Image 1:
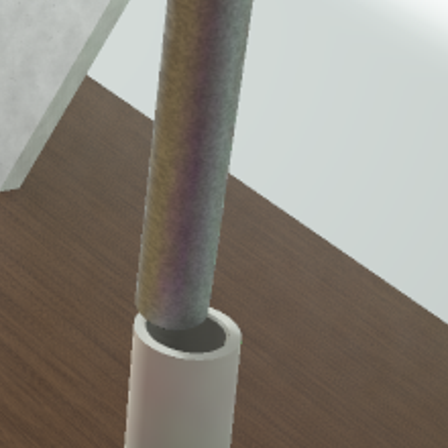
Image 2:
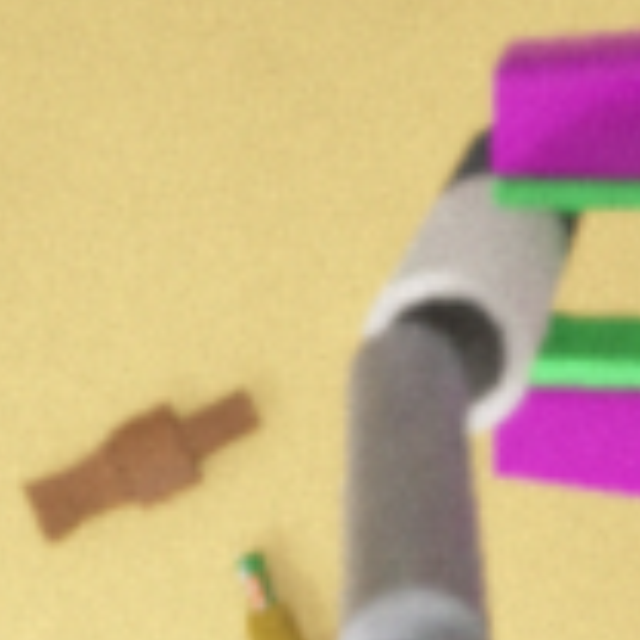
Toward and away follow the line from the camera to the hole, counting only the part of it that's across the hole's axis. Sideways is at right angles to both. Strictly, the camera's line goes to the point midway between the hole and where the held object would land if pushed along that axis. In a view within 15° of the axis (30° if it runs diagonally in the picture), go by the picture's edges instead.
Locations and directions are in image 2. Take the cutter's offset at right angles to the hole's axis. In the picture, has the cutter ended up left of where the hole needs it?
Yes
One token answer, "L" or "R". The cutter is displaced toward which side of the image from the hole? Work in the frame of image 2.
L
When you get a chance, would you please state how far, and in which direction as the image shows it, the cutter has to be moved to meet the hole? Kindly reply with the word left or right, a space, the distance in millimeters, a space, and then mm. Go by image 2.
right 1.8 mm
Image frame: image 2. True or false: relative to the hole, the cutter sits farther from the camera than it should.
True
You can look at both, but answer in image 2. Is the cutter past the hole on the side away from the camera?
Yes
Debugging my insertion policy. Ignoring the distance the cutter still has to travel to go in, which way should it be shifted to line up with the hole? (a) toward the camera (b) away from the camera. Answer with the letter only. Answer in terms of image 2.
a
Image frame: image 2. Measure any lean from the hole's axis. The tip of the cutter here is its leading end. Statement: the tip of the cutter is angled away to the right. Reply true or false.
false
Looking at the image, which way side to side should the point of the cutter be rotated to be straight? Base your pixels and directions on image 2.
Right
